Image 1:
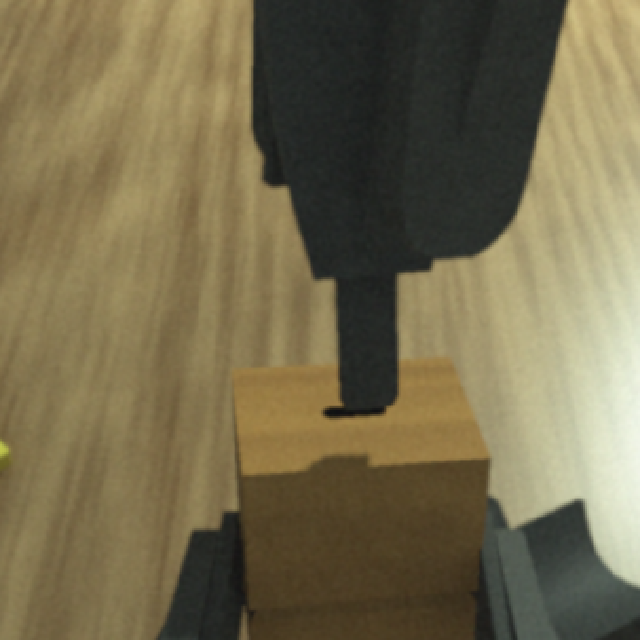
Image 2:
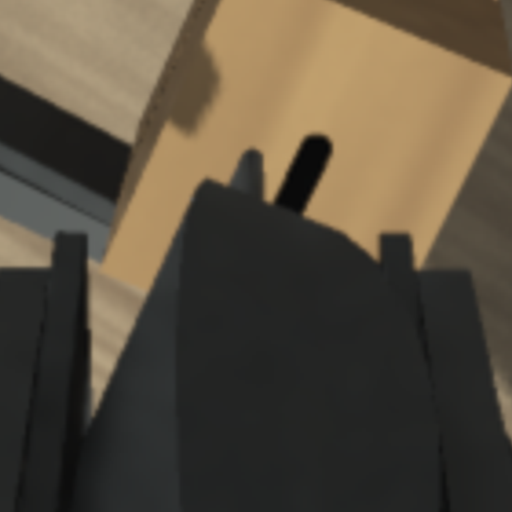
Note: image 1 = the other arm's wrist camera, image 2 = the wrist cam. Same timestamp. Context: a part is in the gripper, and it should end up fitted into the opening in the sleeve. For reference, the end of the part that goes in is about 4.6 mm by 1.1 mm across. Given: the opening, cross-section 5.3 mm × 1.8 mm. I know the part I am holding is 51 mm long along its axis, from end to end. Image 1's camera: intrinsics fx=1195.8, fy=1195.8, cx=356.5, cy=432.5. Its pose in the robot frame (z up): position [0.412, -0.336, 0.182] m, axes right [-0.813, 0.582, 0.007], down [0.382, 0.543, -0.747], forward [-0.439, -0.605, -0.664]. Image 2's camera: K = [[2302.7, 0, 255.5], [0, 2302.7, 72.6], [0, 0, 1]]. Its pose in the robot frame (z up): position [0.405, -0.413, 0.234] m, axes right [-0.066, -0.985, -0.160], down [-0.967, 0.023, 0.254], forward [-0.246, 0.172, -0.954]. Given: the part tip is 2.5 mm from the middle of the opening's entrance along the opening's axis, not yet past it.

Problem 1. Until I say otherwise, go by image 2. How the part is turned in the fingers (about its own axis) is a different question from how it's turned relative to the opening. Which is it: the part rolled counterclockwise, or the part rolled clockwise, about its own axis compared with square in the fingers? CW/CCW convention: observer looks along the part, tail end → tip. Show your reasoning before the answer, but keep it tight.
Across its tip, its midline runs from (230, 179) to (247, 186)
Square in the fingers, that would run from (229, 182) to (248, 182)
So it's rolled about 23° clockwise
Answer: Clockwise
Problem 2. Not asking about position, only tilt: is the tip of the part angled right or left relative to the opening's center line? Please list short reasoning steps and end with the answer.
Tip at (238, 182)
30 mm back along its center line: (239, 465)
If it were straight, that would be at (197, 473)
The difference has a component of 40.9 px right
At about 25.74 px/mm, that's 40.9 / 25.74 = 1.6 mm
Its tail end leans asin(1.6 / 30) = 3° that way, so its tip points left
Answer: Left
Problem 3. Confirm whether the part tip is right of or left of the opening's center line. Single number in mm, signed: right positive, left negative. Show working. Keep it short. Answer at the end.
Tip at (238, 182), opening at (302, 177)
Gap along the axis ≈ 2.5 mm
Pushed straight in, it lands at (241, 164)
Its miss has a component of 62.3 px left
Scale that way ≈ 19.16 px/mm
Offset = 62.3 / 19.16 = 3.3 mm
Answer: -3.3
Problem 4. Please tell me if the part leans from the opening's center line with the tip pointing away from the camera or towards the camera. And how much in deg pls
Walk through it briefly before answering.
If it were straight, the part would be seen about 22° from end-on
It's seen about 21° from end-on
Its tail end leans 22 - 21 = 1° towards the camera, so its tip points away from the camera
Answer: Away, 1°
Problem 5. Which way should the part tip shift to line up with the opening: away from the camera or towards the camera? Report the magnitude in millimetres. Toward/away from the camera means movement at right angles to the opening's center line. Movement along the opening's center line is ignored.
Away, 0.3 mm
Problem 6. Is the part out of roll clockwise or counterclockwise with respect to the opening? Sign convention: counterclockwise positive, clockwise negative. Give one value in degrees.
0
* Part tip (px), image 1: (369, 405)
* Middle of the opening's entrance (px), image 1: (354, 411)
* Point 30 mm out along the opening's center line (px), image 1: (360, 29)
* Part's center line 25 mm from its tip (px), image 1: (361, 77)
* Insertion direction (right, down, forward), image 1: [-0.01, 0.83, 0.55]
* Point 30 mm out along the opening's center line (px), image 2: (282, 458)
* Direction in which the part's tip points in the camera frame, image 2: [-0.01, -0.32, 0.95]
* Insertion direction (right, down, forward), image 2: [0.05, -0.33, 0.94]
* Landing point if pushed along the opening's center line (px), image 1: (368, 432)
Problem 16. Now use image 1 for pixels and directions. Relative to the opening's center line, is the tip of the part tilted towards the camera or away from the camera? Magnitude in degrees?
Towards, 2°
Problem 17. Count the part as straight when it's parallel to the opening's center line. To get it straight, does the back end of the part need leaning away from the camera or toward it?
Toward the camera
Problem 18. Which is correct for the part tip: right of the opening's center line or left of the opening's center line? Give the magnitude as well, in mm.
Right, 1.2 mm
